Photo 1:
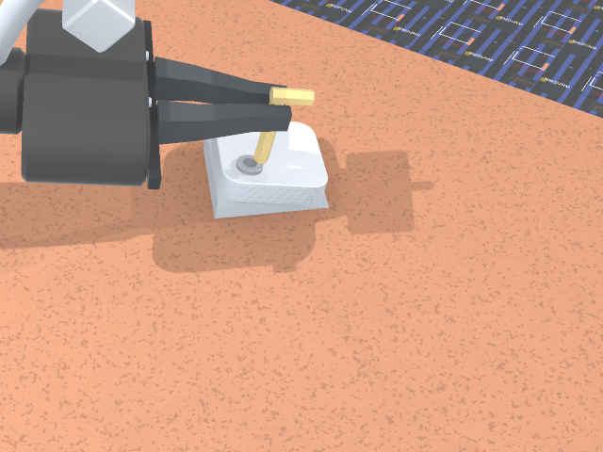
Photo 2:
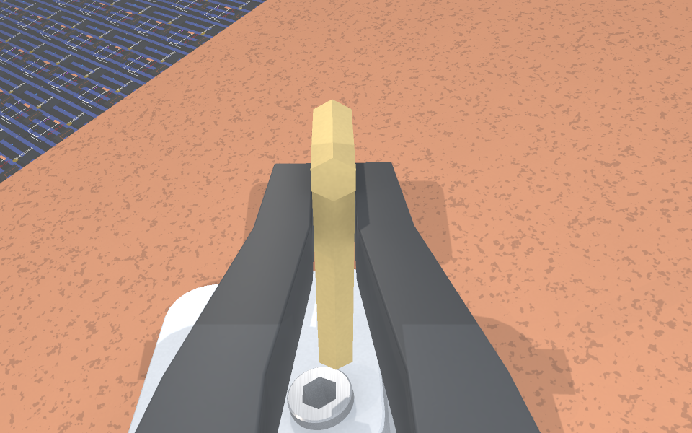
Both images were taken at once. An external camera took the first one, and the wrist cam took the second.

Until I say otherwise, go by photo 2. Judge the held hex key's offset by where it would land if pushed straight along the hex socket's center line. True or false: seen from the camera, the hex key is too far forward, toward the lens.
False
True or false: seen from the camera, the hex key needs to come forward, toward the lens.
True
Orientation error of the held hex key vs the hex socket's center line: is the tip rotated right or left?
left
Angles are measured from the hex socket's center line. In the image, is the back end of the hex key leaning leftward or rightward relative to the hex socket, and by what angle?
Rightward, 9°
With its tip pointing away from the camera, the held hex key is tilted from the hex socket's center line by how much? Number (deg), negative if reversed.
+3
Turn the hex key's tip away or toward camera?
toward
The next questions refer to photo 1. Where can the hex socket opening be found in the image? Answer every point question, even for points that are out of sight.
[250, 162]
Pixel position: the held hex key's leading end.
[260, 159]
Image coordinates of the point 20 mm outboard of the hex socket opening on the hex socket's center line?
[256, 136]
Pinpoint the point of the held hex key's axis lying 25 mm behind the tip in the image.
[269, 129]
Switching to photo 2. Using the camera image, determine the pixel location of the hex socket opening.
[319, 392]
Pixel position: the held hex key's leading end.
[335, 355]
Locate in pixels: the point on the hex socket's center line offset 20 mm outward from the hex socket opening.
[301, 335]
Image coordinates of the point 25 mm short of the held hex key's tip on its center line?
[334, 277]
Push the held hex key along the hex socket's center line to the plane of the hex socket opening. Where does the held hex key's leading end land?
[341, 376]
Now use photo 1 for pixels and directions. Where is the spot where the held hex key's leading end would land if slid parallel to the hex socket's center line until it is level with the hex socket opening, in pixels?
[258, 169]
